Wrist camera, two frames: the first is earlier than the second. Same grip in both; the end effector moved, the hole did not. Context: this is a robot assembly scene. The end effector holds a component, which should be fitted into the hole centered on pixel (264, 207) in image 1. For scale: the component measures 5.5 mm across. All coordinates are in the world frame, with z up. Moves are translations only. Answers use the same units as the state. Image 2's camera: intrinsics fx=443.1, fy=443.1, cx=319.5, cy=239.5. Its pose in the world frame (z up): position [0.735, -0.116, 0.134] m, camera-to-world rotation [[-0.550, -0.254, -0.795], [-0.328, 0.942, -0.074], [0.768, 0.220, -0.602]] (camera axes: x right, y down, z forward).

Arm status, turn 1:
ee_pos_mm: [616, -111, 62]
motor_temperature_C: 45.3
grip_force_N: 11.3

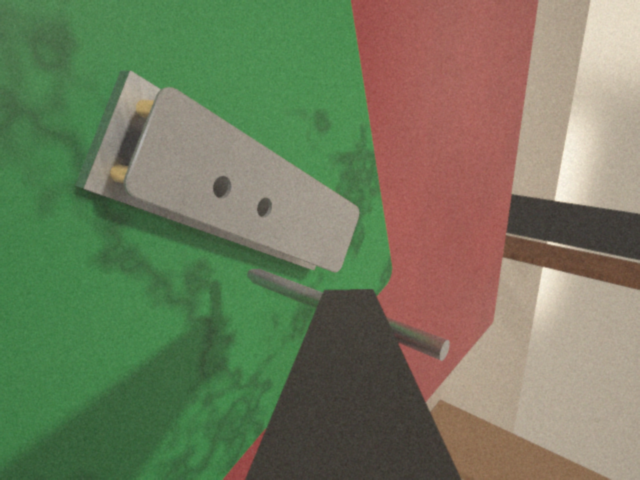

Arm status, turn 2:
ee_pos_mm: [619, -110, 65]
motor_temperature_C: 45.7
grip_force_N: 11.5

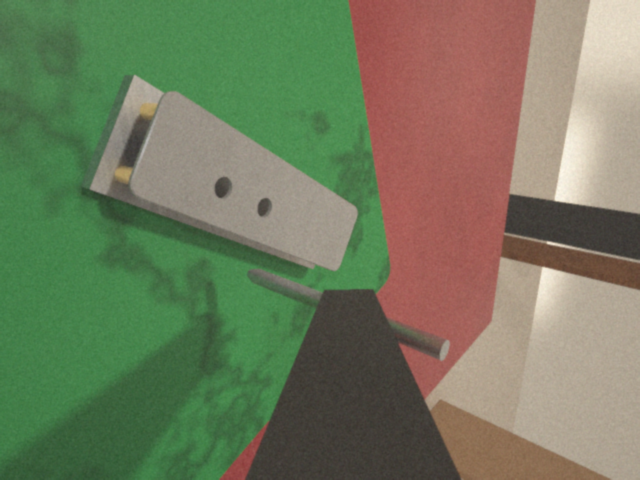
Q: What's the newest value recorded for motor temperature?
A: 45.7 C
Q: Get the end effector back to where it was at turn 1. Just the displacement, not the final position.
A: [-3, -1, -3]
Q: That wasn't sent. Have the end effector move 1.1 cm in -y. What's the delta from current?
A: [0, -11, 0]
